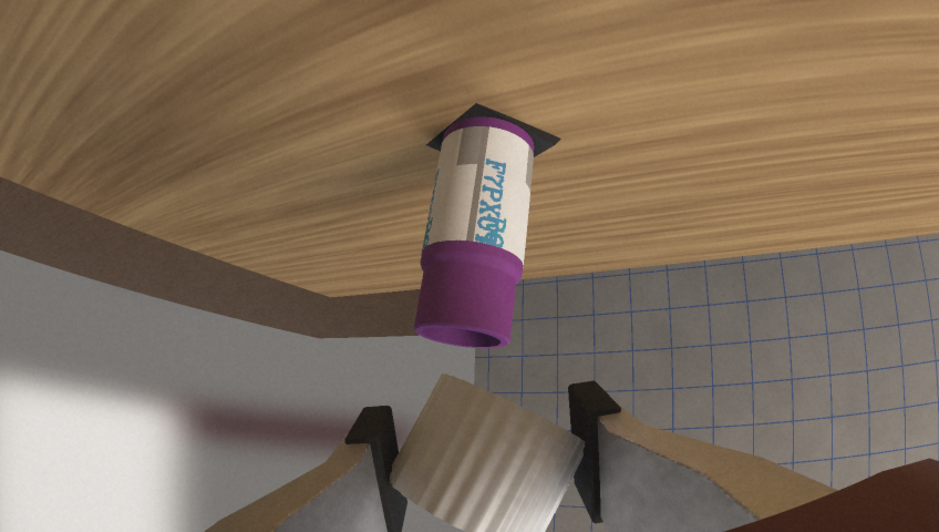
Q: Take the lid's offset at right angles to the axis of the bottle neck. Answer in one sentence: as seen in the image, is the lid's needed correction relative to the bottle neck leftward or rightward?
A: Its needed correction is leftward.

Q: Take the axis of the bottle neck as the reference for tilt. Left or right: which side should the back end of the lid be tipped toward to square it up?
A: Right

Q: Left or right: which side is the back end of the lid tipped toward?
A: Left

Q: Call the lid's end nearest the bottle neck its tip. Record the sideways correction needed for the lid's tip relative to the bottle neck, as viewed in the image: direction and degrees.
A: Left, 20°

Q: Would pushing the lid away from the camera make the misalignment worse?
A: No

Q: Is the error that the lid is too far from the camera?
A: No
